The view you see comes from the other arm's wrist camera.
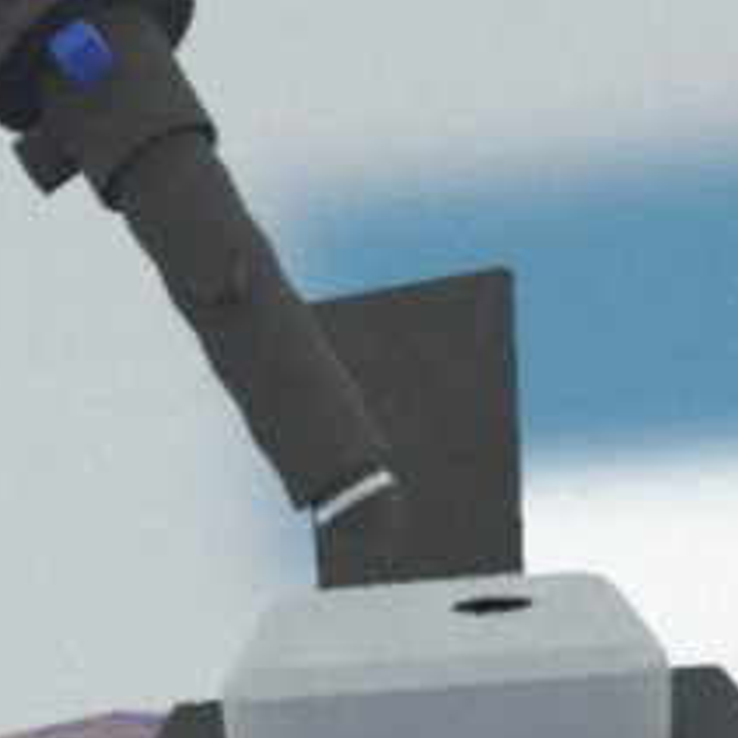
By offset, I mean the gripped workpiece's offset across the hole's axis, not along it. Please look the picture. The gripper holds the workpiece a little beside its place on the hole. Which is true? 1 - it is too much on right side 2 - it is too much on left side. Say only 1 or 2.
2

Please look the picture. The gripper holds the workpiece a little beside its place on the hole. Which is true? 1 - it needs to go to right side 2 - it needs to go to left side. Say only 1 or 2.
1

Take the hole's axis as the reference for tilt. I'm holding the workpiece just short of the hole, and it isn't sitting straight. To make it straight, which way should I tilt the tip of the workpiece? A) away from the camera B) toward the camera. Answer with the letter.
A

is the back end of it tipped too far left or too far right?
left

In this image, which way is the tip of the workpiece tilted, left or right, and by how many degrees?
Right, 26 degrees

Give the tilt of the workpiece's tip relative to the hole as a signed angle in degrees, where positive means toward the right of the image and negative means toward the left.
+26°
